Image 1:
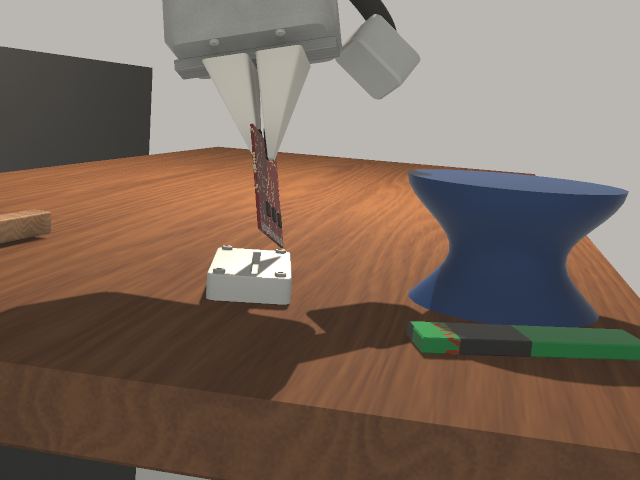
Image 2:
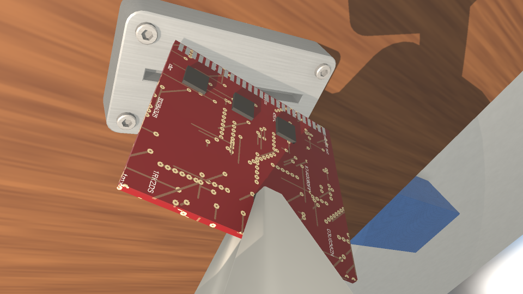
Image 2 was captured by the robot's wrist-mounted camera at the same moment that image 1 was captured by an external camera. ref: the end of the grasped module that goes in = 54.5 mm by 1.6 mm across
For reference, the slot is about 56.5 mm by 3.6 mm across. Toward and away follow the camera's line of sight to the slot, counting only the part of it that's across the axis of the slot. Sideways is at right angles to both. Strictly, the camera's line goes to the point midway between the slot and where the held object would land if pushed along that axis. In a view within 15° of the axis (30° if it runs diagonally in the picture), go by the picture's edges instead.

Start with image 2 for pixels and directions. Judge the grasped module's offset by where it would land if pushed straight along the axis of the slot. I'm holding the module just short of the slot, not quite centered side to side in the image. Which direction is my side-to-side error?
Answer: Rightward.
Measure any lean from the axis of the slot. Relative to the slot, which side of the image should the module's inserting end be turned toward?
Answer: Left
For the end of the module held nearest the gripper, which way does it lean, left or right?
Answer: left
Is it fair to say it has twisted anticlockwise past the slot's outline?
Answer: No
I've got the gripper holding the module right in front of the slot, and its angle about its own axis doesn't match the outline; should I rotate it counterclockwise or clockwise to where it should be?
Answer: Rotate it 11° counterclockwise.
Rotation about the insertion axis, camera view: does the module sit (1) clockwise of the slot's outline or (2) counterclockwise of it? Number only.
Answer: 1
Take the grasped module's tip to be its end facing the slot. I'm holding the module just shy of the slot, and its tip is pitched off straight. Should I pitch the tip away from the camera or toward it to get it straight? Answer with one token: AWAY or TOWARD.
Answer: TOWARD
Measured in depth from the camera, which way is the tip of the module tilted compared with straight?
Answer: Away from the camera
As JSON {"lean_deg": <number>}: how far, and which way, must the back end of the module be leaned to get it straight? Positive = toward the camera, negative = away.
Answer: {"lean_deg": -11}
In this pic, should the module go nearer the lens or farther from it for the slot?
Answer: Farther
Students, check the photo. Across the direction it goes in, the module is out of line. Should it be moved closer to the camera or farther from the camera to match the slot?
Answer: Farther
